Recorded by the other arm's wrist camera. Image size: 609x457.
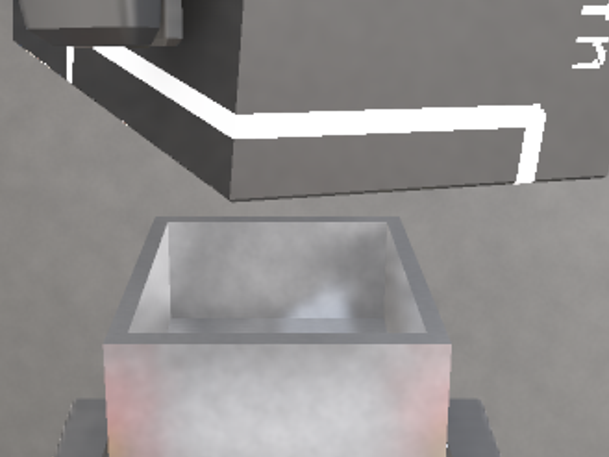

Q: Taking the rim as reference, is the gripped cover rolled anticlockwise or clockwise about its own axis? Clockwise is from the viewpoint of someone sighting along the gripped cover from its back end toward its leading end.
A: Anticlockwise
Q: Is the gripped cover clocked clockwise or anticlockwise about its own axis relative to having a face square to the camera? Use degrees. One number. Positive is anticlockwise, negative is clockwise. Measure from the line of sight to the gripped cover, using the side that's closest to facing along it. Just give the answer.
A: +27
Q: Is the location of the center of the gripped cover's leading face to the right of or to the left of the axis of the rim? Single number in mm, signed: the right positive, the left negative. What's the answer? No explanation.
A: -0.1
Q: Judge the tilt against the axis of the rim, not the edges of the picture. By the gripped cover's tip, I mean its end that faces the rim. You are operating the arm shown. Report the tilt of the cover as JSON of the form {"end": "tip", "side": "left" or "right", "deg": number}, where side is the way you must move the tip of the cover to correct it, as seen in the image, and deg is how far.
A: {"end": "tip", "side": "right", "deg": 5}
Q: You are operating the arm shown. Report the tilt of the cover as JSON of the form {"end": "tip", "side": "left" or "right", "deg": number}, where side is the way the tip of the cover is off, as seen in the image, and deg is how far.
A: {"end": "tip", "side": "left", "deg": 5}
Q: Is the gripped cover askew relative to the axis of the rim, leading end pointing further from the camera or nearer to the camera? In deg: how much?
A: Further, 6 deg
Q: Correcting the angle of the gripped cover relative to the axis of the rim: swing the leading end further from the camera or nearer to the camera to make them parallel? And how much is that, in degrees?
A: Nearer, 6 deg
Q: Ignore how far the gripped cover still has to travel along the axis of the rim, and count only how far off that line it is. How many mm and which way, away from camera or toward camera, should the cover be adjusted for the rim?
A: 3.0 mm away from the camera.
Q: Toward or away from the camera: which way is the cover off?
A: Toward the camera
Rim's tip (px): (277, 269)
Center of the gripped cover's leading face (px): (276, 103)
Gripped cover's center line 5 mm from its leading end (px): (281, 43)
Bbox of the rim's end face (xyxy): [102, 216, 451, 344]
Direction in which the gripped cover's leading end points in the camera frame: [-0.09, 0.88, 0.46]
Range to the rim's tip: 12.0 cm
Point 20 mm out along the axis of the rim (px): (277, 44)
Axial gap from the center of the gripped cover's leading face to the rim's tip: 15.4 mm
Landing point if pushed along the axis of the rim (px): (276, 277)
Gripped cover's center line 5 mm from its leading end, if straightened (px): (276, 42)
